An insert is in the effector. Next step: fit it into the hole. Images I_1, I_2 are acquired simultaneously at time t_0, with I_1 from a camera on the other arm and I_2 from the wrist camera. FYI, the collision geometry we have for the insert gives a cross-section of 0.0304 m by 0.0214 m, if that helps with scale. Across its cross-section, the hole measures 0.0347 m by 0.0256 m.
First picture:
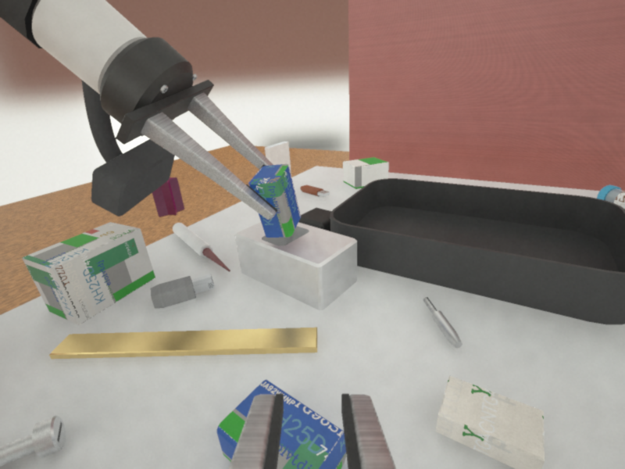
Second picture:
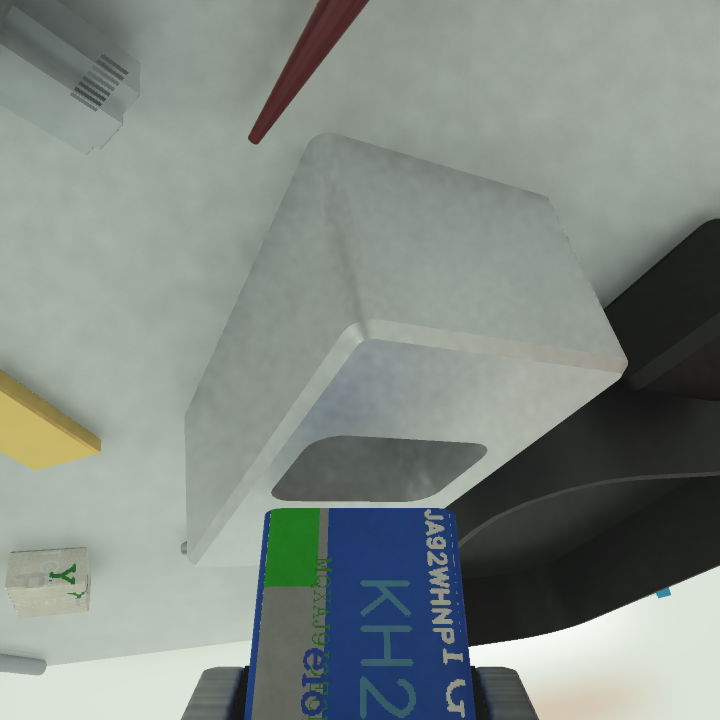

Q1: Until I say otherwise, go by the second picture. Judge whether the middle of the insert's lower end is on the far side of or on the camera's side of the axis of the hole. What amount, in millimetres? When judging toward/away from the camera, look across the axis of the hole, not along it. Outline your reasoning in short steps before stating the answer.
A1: The second picture: leading end at (360, 535), hole at (379, 473)
The first picture: leading end at (283, 225), hole at (285, 234)
Let g be the gap along the axis, d the offset away from the second picture's camera, and s the offset to the right in the second picture
s ≈ -5.3 mm
In the second picture it looks 9.5 mm out along the axis: 0.93 g + 0.38 d + 0.01 s = 9.5
In the first picture it looks -0.9 mm across the axis (right is positive): 0.96 d + 0.28 s = -0.9
Solving: g = 10.0 mm, d = 0.6 mm
So: 0.6 mm to the far side
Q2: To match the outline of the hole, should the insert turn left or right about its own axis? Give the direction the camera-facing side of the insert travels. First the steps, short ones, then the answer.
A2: Across its leading end, its midline runs from (269, 535) to (450, 535)
Matched to the hole, that would run from (274, 519) to (437, 550)
So it's rolled about 25° left
So: Right
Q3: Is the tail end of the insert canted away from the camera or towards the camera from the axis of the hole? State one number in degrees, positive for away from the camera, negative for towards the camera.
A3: -6
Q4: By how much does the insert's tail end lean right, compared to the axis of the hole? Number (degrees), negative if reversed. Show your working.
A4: Leading end at (360, 535)
20 mm back along its center line: (360, 664)
If it were straight, that would be at (382, 664)
The difference has a component of 21.5 px left
At about 6.67 px/mm, that's 21.5 / 6.67 = 3.2 mm
Its tail end leans asin(3.2 / 20) = 9° that way, so its leading end points right
So: -9
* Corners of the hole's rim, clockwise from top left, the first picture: (258, 238), (288, 223), (311, 230), (282, 247)
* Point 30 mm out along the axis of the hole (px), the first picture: (282, 198)
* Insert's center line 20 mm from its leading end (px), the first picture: (277, 203)
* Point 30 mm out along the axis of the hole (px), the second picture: (416, 656)
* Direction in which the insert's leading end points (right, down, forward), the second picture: [0.00, -0.78, 0.62]
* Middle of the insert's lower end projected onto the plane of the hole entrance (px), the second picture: (350, 480)
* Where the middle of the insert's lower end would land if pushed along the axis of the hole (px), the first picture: (284, 237)
